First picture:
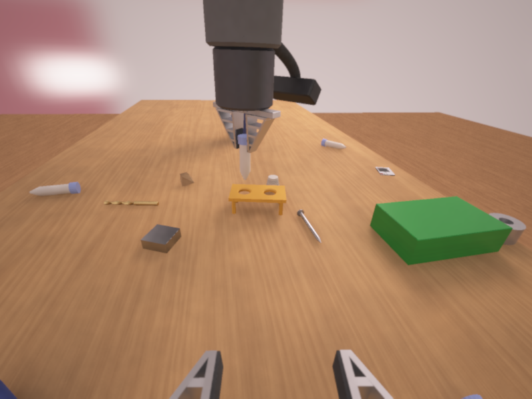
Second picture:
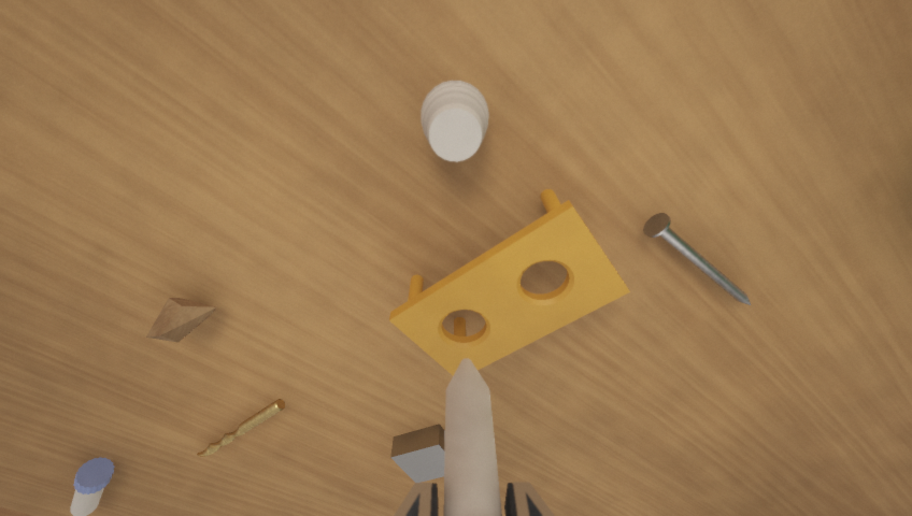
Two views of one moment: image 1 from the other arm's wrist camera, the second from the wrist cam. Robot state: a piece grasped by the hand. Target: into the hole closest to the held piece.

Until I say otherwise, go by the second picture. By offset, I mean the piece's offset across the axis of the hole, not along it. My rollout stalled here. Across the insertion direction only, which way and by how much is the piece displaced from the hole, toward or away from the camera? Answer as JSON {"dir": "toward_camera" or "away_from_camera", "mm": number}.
{"dir": "toward_camera", "mm": 1.4}
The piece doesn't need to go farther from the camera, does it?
Yes, it does.
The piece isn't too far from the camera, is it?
No, it isn't.
